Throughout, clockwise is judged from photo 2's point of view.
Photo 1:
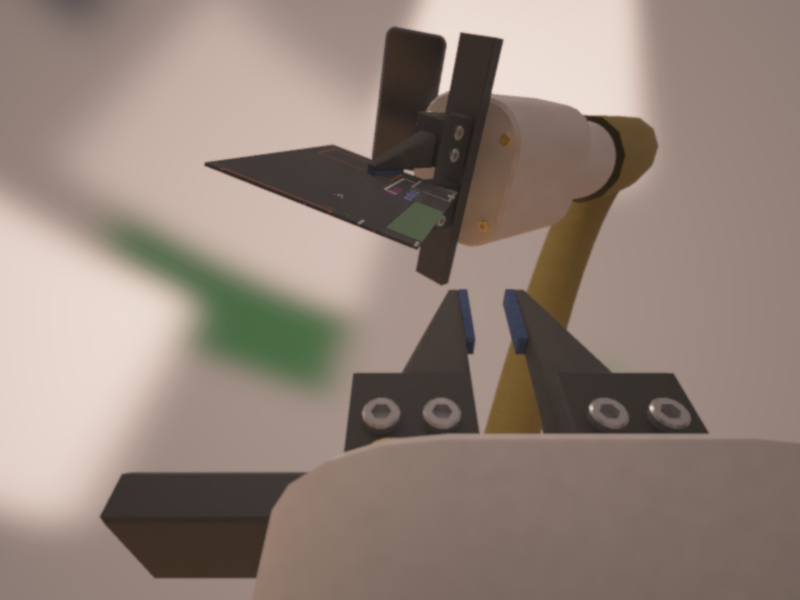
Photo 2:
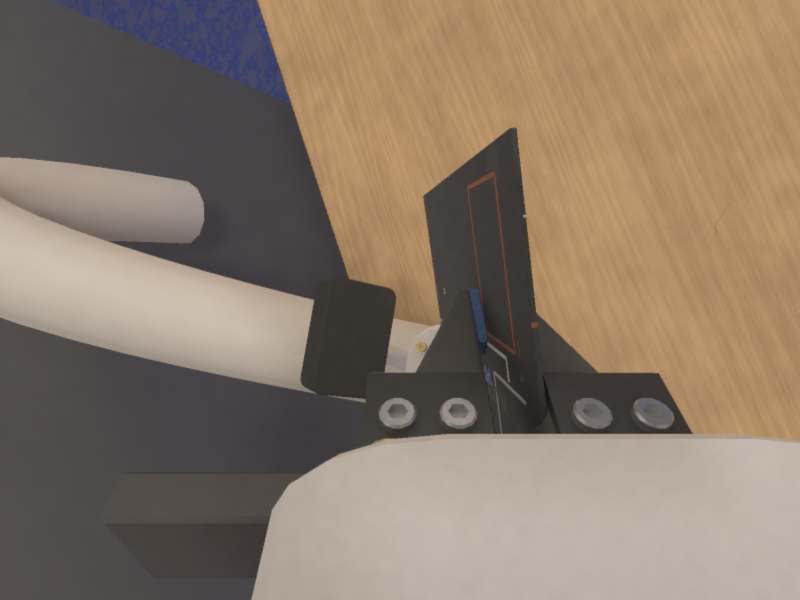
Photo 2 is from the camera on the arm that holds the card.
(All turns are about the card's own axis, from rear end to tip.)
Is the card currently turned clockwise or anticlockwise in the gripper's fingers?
anticlockwise
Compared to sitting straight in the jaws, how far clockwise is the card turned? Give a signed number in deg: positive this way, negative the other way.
-9
